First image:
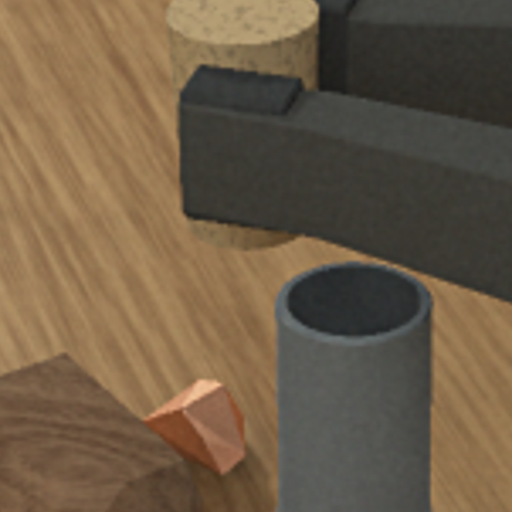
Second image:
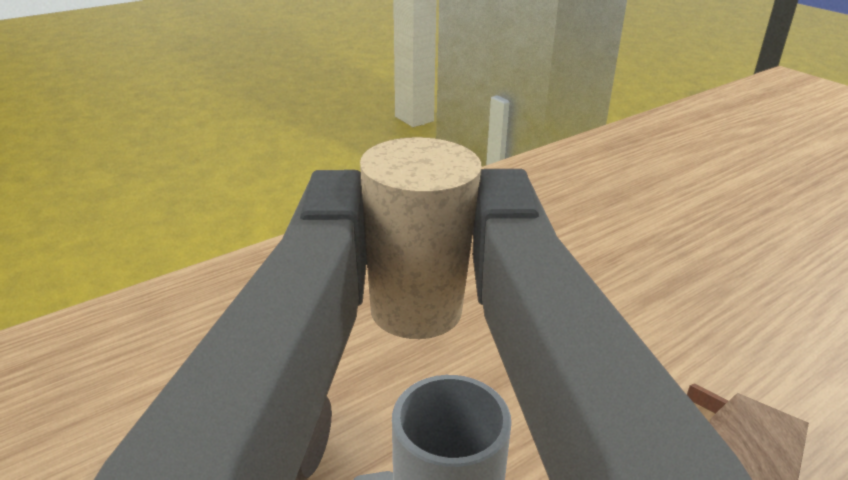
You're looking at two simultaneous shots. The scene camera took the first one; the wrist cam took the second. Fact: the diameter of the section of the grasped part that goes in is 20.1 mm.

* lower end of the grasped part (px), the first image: [249, 219]
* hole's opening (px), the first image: [354, 300]
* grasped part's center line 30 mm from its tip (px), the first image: [242, 31]
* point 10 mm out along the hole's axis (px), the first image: [353, 243]
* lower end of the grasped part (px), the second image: [416, 309]
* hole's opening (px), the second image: [451, 415]
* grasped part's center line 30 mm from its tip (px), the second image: [420, 176]
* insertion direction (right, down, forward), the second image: [-0.01, 0.84, 0.55]
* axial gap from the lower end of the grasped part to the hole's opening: 15.8 mm
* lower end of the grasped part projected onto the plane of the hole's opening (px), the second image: [416, 366]
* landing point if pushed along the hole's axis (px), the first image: [251, 311]
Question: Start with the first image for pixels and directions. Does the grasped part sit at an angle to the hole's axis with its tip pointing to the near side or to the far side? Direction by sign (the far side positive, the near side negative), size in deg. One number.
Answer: -1
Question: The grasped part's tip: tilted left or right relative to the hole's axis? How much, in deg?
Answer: 0°
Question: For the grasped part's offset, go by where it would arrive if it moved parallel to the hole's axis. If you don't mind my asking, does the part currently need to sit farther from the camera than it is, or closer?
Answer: farther
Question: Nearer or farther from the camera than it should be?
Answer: nearer
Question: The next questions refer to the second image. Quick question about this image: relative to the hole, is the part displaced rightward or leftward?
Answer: It's displaced leftward.
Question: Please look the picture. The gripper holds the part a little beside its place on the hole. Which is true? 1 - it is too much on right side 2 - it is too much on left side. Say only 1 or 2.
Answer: 2
